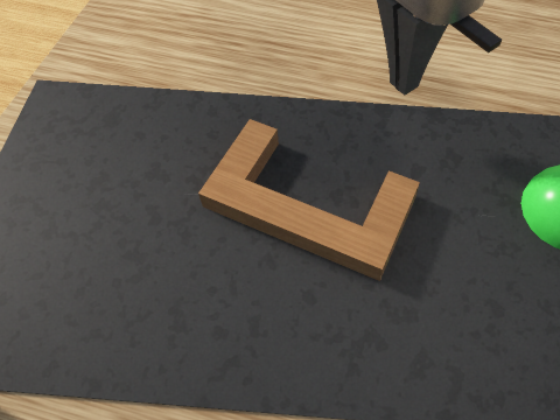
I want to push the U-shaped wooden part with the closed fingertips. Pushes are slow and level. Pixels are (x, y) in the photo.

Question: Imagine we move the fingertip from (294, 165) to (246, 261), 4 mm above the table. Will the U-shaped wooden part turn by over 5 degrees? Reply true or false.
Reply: true
